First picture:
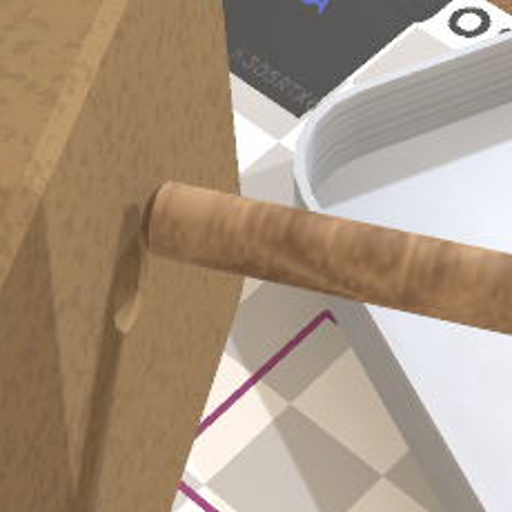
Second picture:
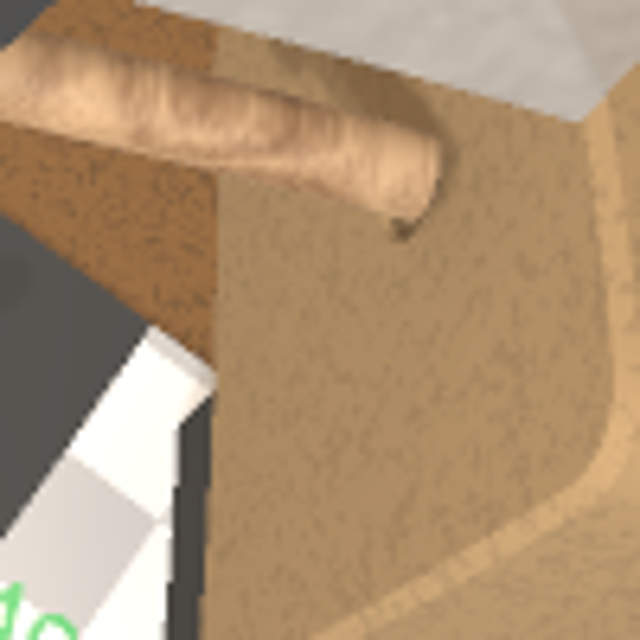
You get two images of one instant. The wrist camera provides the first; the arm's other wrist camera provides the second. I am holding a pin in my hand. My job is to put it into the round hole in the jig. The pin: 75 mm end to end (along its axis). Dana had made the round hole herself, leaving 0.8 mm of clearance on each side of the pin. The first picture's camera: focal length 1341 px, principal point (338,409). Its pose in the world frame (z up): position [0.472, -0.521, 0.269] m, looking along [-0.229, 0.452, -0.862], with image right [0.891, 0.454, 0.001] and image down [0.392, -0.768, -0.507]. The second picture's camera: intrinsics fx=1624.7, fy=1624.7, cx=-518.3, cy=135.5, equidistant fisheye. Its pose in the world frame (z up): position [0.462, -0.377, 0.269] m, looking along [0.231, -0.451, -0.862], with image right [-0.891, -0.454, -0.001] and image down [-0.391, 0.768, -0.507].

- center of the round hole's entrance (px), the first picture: (131,283)
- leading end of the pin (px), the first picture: (151,216)
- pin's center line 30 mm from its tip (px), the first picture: (465,284)
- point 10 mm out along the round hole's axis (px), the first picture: (231,303)
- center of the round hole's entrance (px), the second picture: (407,185)
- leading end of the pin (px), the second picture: (429,179)
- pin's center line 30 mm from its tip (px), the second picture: (84,91)
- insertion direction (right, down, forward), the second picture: [0.97, 0.20, -0.12]
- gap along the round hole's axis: 1.7 mm
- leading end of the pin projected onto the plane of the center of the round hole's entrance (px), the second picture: (447,183)
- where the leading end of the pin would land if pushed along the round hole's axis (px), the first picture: (133,213)

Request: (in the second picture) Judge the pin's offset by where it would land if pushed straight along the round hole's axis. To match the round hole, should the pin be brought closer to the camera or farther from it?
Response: Farther

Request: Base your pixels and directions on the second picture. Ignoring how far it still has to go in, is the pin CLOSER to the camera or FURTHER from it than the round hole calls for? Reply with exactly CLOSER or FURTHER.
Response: CLOSER

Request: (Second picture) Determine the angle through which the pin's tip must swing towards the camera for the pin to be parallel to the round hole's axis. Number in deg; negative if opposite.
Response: -1

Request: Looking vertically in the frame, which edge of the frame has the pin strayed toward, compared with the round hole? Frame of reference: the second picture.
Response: The top edge

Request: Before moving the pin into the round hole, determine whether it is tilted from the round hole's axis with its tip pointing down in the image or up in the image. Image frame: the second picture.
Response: down

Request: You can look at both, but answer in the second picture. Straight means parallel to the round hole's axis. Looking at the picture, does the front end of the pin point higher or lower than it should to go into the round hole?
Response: lower
